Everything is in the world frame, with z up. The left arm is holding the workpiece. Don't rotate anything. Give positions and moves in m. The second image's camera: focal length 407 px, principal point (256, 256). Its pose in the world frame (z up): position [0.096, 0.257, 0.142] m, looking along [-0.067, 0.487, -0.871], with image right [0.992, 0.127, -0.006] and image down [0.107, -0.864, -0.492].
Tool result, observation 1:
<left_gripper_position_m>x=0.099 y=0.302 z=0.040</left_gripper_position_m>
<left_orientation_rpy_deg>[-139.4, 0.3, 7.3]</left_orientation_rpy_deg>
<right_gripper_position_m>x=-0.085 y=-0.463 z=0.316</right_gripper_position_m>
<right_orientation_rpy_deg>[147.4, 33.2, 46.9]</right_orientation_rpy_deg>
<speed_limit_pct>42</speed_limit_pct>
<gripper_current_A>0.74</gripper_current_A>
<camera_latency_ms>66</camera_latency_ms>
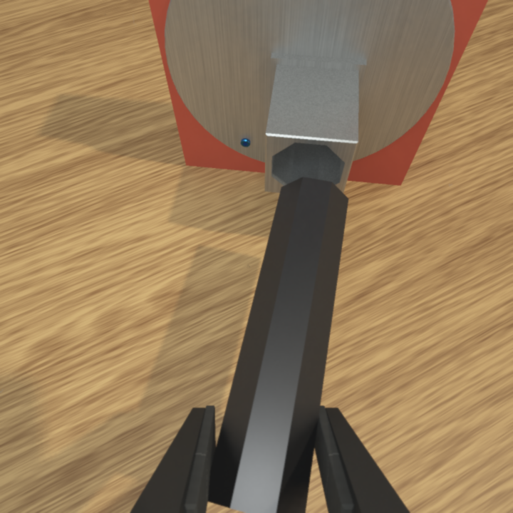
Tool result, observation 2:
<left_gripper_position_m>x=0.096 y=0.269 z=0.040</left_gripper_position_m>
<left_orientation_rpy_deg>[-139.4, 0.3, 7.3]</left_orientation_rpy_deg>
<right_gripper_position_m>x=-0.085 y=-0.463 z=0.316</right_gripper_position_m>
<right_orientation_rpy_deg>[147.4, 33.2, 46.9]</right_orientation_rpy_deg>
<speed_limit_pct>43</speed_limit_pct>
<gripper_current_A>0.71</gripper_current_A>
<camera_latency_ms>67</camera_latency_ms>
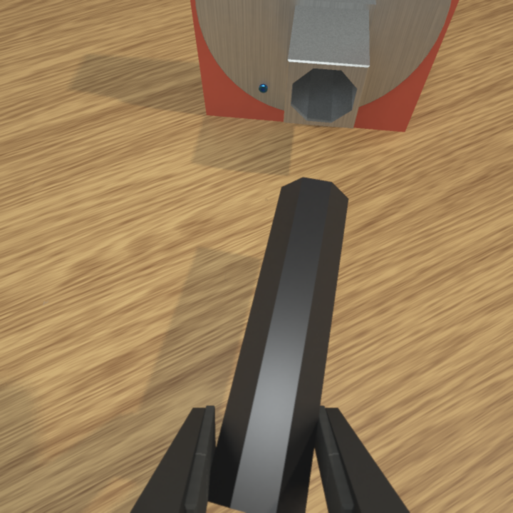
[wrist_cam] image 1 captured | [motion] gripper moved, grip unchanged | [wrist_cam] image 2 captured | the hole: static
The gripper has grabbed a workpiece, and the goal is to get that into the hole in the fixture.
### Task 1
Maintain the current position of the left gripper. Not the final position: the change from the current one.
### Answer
x=0.000 y=0.000 z=0.000

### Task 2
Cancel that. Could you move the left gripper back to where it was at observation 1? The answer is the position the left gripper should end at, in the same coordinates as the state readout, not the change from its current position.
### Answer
x=0.099 y=0.302 z=0.040

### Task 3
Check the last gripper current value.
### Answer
0.71 A
